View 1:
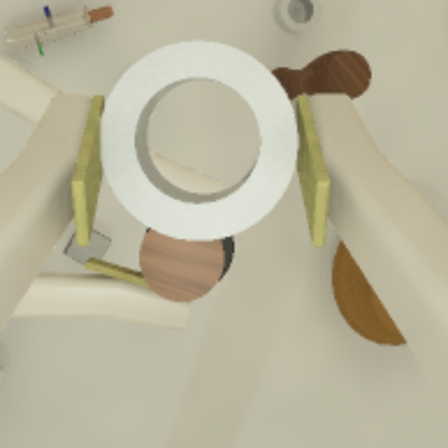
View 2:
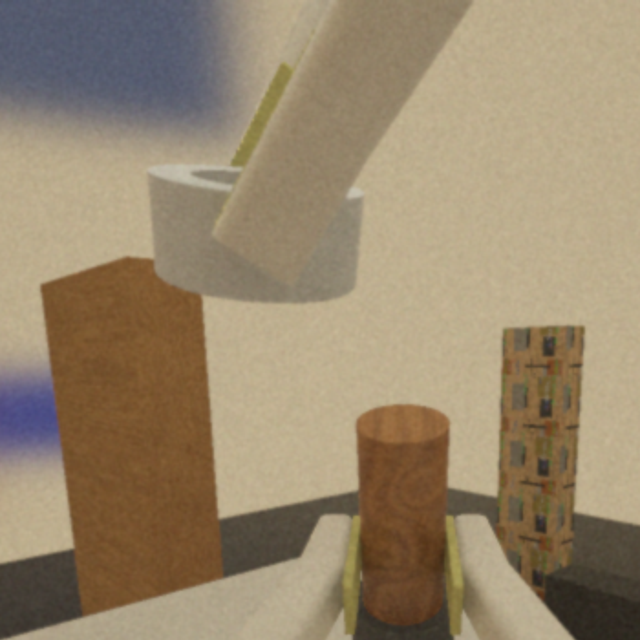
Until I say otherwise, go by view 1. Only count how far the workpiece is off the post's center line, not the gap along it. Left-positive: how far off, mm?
-5.1 mm

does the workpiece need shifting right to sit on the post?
no

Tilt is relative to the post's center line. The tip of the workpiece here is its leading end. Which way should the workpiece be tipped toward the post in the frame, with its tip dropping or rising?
dropping

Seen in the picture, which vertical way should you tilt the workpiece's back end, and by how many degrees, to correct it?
Up, 7°

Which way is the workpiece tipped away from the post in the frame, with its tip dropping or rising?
rising

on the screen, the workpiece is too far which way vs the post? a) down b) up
b

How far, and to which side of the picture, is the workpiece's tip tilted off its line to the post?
3° to the right

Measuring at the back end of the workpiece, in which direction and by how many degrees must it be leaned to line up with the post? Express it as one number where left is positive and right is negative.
-3°

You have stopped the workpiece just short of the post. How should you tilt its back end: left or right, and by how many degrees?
Right, 3°
